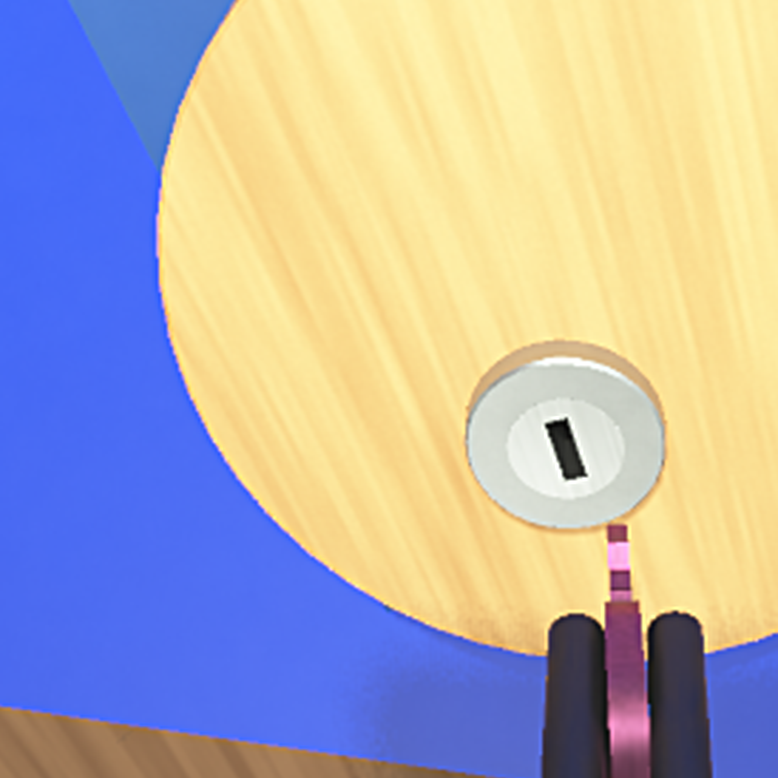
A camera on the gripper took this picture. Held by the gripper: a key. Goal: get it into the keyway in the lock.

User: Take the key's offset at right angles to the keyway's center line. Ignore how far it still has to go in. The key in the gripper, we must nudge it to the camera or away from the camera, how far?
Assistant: Away from the camera, 5 mm.
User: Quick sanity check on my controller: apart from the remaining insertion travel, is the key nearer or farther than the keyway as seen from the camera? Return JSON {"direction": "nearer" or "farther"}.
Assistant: {"direction": "nearer"}
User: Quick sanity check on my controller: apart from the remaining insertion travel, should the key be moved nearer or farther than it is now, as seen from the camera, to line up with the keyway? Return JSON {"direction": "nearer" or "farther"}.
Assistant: {"direction": "farther"}
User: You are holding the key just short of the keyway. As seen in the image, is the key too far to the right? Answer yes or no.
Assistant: Yes
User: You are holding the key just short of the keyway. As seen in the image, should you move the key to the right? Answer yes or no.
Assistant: No
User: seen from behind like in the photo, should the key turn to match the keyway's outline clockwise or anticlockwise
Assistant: anticlockwise
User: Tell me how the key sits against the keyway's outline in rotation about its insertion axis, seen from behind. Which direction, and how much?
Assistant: Clockwise, 13 degrees
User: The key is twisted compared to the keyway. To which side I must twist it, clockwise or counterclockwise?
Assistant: Counterclockwise
